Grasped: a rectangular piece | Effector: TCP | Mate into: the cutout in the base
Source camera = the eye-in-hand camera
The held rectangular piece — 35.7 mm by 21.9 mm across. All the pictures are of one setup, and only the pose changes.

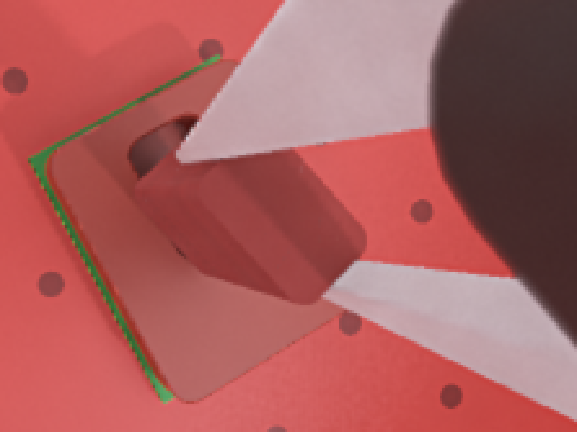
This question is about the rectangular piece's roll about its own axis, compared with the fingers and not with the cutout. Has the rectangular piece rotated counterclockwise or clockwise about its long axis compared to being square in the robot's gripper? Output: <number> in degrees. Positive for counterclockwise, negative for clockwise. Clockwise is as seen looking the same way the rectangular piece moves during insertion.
0

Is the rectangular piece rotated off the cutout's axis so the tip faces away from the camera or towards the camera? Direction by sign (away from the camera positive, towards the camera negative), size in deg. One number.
0

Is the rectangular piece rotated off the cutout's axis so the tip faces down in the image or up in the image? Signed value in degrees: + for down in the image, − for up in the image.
0

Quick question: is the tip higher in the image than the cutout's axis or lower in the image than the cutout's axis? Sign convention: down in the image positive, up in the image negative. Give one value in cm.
0.77

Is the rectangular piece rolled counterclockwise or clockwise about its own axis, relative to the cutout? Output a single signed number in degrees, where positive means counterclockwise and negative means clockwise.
15

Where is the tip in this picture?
(194, 211)

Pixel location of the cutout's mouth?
(190, 185)

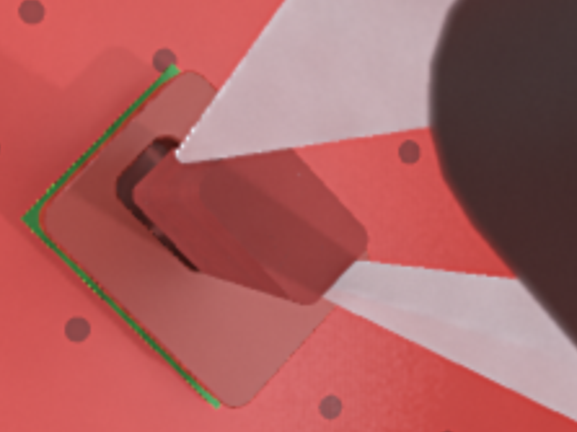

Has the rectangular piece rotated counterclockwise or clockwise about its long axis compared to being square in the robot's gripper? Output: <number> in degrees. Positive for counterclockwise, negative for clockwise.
1

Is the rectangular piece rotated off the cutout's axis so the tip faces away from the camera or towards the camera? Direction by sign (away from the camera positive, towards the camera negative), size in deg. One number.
0

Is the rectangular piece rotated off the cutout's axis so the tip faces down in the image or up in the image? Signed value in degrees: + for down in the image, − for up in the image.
0

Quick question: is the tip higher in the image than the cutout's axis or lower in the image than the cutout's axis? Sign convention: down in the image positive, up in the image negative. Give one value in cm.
0.22

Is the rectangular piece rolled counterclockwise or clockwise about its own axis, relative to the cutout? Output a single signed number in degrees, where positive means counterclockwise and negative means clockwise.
-1

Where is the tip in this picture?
(194, 211)

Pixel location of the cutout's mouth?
(183, 204)

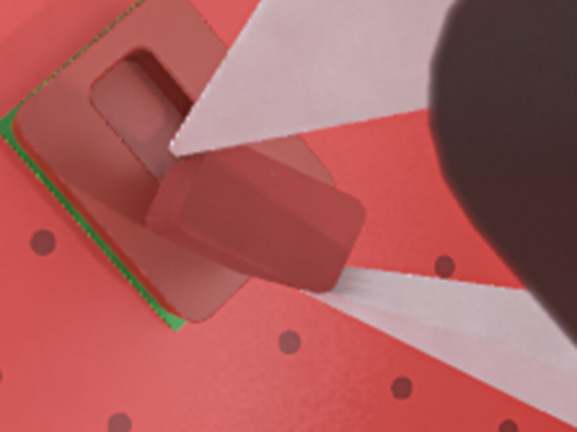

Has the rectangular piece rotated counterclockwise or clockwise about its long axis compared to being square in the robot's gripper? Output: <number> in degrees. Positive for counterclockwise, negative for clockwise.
22

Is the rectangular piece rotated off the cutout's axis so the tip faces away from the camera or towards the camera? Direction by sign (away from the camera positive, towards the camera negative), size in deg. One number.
9

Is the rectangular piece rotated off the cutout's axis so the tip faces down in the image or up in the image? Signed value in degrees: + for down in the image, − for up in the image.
3

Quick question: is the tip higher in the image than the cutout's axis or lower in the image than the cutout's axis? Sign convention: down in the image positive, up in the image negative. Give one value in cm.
3.41

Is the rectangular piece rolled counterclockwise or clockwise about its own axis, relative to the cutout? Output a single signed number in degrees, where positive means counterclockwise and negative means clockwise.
23

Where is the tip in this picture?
(211, 219)

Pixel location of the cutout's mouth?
(155, 115)

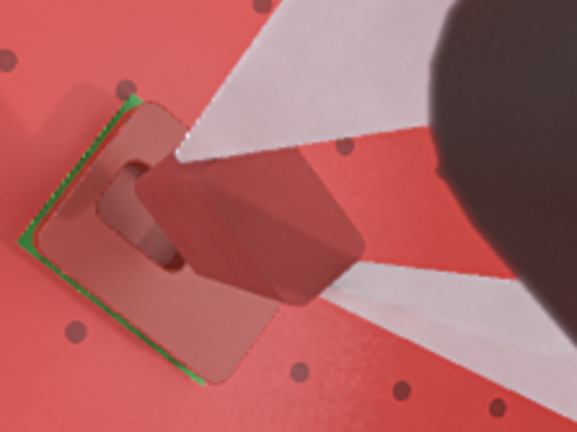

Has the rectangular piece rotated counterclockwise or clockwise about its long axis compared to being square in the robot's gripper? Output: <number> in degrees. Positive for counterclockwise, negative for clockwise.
-5

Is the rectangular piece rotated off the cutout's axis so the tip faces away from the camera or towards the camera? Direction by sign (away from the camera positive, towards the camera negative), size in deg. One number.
2

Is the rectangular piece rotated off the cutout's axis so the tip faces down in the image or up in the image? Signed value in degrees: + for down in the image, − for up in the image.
0

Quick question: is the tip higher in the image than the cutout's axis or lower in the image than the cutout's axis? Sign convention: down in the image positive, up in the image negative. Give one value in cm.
-0.22

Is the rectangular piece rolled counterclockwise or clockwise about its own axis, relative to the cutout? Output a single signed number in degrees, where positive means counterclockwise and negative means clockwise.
-14

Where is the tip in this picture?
(194, 211)

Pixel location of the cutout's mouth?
(155, 216)

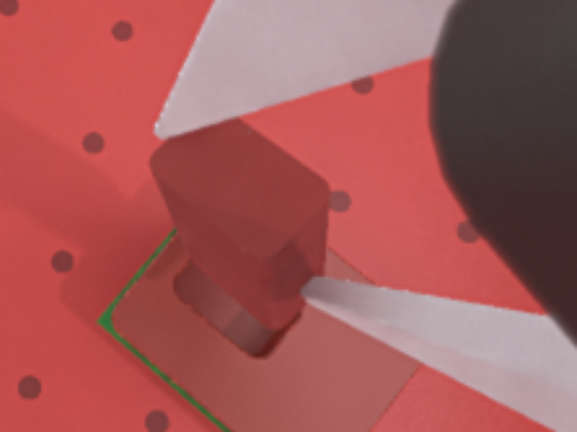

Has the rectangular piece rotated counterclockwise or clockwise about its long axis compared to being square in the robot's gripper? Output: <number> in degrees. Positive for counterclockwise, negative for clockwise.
0

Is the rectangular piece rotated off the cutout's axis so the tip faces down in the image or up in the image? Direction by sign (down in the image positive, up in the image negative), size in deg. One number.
14

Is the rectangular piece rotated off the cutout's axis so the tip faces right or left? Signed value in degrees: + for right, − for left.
15

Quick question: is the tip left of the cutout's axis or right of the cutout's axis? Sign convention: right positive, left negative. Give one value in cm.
-0.10

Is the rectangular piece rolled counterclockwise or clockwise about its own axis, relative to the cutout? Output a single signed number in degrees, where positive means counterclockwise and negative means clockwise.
-6

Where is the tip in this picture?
(253, 266)

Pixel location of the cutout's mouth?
(237, 296)

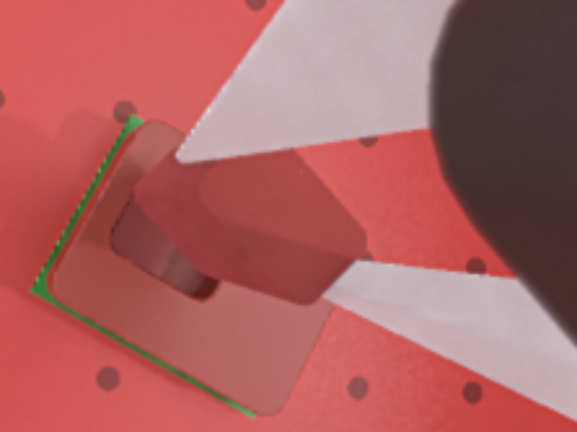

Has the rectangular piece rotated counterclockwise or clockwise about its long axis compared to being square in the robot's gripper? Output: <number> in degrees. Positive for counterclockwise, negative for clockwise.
0

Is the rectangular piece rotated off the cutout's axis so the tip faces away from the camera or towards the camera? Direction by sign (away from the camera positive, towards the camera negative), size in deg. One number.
1

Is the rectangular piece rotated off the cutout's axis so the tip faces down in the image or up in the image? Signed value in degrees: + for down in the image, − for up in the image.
-4

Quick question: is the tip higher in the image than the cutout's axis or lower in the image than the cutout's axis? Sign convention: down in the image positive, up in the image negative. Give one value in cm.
-0.89

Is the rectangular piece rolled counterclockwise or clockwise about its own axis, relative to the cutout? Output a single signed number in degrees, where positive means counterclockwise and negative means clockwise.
-16

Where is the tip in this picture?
(194, 211)

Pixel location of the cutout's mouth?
(175, 242)

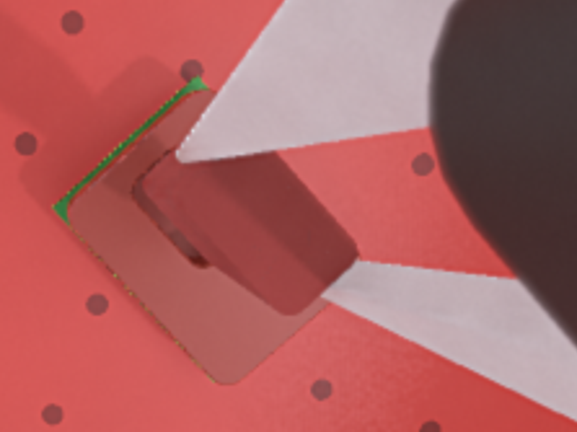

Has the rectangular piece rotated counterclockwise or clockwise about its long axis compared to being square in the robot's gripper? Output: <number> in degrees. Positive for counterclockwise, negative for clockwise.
0

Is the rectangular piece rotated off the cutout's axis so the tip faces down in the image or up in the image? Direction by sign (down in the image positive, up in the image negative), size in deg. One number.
1

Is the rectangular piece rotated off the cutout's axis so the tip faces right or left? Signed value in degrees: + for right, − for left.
-2

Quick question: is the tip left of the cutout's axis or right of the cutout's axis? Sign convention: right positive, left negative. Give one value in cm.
-0.20

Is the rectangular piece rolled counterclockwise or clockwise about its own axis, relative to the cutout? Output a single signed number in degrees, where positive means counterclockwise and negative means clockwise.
0

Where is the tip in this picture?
(204, 203)

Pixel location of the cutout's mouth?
(191, 207)
